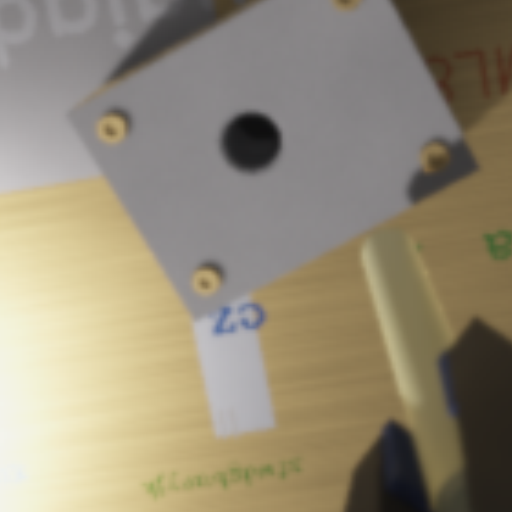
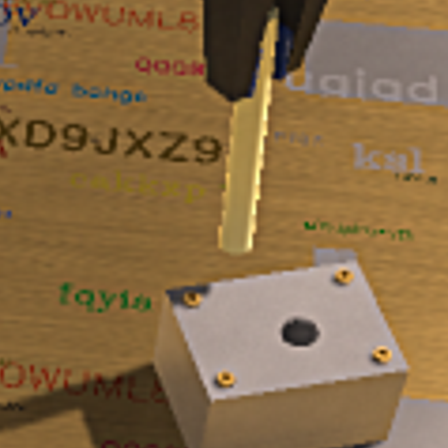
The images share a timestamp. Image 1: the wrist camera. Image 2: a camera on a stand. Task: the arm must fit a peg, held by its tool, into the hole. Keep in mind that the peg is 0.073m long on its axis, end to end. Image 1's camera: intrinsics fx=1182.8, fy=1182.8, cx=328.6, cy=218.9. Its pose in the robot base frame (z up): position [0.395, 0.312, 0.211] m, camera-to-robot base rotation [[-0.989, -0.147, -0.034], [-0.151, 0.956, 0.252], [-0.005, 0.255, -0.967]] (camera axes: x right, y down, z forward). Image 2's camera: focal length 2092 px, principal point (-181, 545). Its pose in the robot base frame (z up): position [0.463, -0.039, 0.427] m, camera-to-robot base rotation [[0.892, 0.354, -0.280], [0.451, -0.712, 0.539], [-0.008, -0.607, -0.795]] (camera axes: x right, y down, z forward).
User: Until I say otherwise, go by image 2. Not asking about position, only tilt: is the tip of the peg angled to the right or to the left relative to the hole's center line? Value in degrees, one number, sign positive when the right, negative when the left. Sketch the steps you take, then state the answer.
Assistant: Tip at (235, 246)
30 mm back along its center line: (245, 154)
If it were straight, that would be at (253, 160)
The difference has a component of 8.9 px to the left
At about 4.04 px/mm, that's 8.9 / 4.04 = 2.2 mm
Its back end leans asin(2.2 / 30) = 4° that way, so its tip points to the right
Answer: 4
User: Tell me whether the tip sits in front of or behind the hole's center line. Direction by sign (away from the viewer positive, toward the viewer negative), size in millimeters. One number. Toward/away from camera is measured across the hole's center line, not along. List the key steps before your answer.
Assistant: Tip at (235, 246), hole at (298, 331)
Gap along the axis ≈ 10.4 mm
Pushed straight in, it lands at (229, 274)
Its miss has a component of 42.5 px away from the viewer
Scale that way ≈ 2.72 px/mm
Offset = 42.5 / 2.72 = 15.6 mm
Answer: 15.6
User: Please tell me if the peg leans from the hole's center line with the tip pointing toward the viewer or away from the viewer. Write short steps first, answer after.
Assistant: If it were straight, the peg would be seen about 46° from end-on
It's seen about 50° from end-on
Its back end leans 50 - 46 = 4° away from the viewer, so its tip points toward the viewer
Answer: Toward
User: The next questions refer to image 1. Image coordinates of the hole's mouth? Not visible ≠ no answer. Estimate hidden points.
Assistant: (252, 141)
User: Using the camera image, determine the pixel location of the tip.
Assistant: (388, 251)
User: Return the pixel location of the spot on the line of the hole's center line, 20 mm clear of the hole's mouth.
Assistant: (242, 168)
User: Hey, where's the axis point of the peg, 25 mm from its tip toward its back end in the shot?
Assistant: (410, 314)
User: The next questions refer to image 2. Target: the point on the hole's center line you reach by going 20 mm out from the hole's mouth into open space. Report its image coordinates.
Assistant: (312, 277)
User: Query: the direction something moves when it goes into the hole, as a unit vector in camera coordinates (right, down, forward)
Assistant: [0.01, 0.61, 0.79]
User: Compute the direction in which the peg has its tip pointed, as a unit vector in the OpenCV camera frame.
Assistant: [0.06, 0.66, 0.74]
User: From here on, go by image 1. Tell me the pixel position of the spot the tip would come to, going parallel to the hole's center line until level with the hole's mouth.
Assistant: (385, 233)
